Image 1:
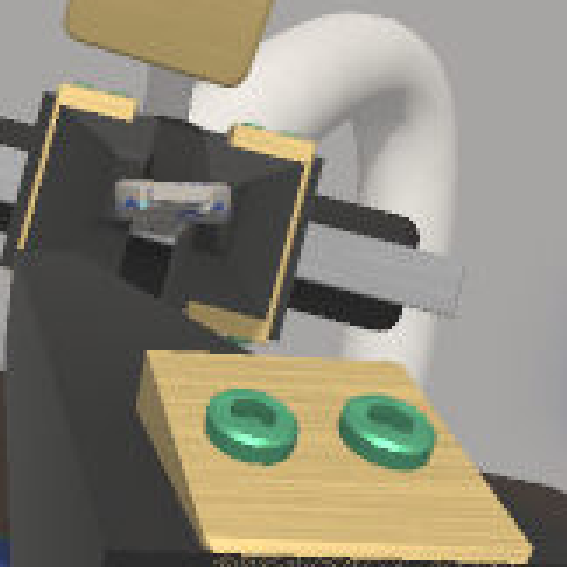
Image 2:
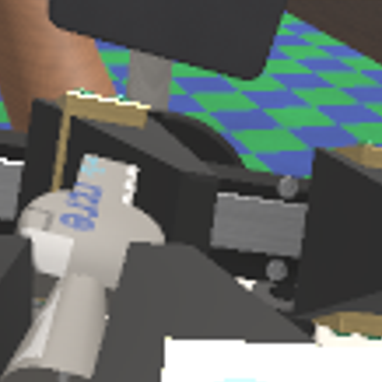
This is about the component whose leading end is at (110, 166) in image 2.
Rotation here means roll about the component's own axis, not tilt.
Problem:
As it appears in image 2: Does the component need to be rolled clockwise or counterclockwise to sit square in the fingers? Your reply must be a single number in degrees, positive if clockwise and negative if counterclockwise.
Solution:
-12
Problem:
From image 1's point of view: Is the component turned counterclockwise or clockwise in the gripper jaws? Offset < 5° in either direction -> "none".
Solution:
counterclockwise
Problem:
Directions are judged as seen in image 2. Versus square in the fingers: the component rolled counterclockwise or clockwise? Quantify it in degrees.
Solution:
12° clockwise
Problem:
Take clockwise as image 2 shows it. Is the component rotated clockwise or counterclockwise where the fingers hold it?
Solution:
clockwise
